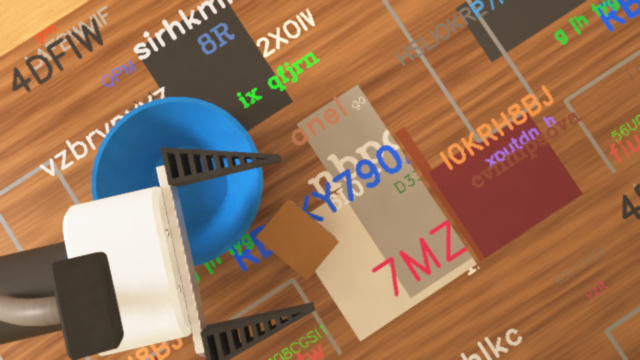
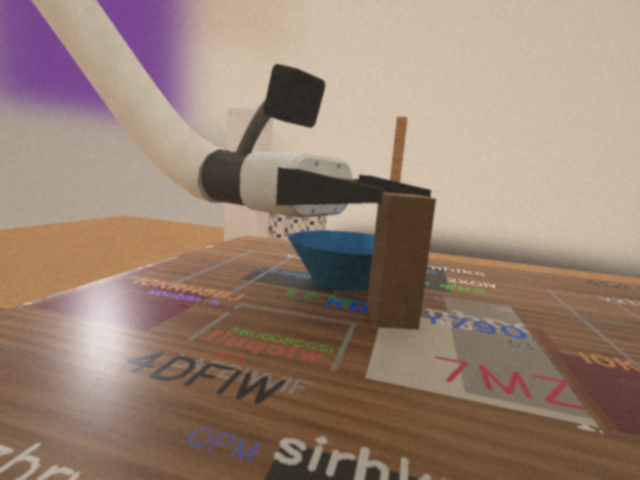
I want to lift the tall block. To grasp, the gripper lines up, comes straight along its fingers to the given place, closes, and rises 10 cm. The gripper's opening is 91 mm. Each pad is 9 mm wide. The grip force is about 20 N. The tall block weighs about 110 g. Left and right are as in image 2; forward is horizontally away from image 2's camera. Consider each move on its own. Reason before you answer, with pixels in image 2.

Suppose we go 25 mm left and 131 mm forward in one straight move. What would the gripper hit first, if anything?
Path of the gripper's tip: (409, 195) to (357, 186)
Height above the table: 95 mm to 95 mm
Nothing is in the way.
Answer: Nothing

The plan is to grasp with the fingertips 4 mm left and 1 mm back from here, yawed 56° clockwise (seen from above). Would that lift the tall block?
Open fingertips: (343, 190) and (466, 199)
Their height above the table: 95 mm
Way in: clear.
The fingers overlap it by 20 mm from their tips.
Width at the pads: 31 mm
Once gripped, the pads press on it head-on.
Weight: about 110 g
Center of mass: (398, 258)
The pads can hold that.
Answer: Yes.
